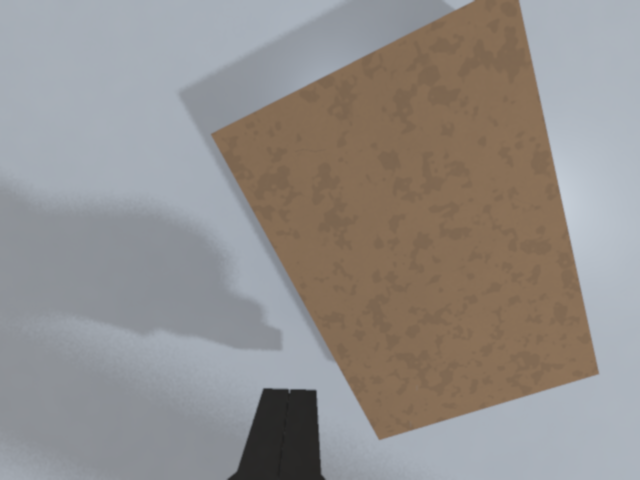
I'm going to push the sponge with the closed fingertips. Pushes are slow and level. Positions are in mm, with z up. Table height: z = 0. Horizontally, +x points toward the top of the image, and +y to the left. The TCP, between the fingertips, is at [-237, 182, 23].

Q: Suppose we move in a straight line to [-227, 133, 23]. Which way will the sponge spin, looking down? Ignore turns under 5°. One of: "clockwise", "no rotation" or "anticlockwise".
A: anticlockwise
